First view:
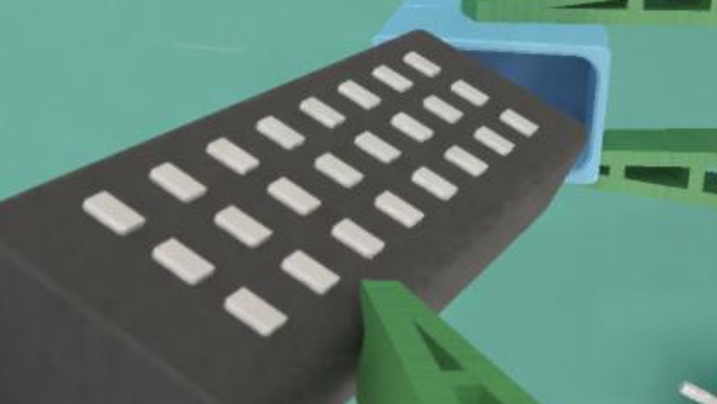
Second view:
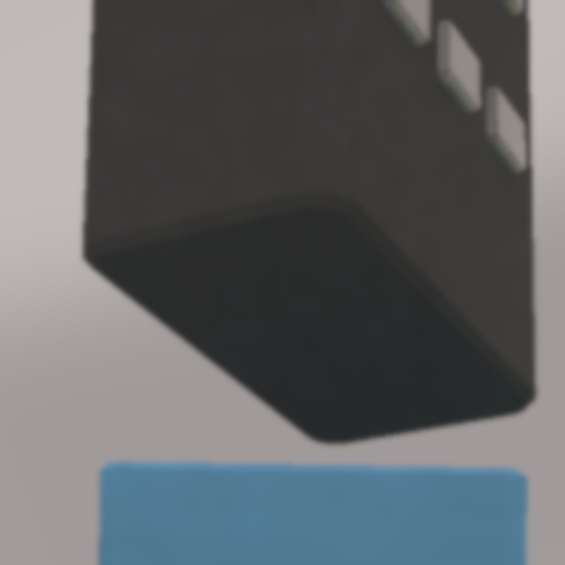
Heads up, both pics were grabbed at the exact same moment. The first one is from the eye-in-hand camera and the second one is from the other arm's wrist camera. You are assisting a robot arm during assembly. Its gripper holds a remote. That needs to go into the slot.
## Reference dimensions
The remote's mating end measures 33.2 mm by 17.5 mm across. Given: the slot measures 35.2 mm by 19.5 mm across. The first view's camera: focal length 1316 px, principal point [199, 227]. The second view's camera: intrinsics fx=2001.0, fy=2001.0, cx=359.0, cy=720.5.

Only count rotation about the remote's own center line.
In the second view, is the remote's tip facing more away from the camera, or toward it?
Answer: toward
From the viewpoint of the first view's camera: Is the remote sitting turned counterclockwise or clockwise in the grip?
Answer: clockwise
